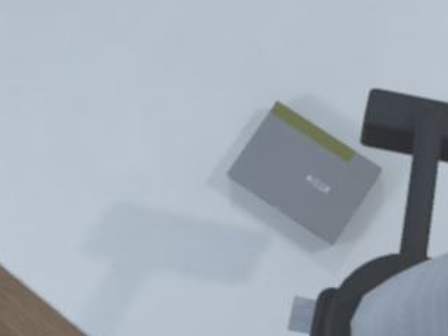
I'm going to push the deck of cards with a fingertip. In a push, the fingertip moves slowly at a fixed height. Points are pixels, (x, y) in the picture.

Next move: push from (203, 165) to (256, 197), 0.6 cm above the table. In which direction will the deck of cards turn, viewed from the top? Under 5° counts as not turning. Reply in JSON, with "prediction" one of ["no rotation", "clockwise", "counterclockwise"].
{"prediction": "counterclockwise"}

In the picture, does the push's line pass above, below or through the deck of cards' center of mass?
Below it

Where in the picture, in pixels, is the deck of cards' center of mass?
(304, 173)
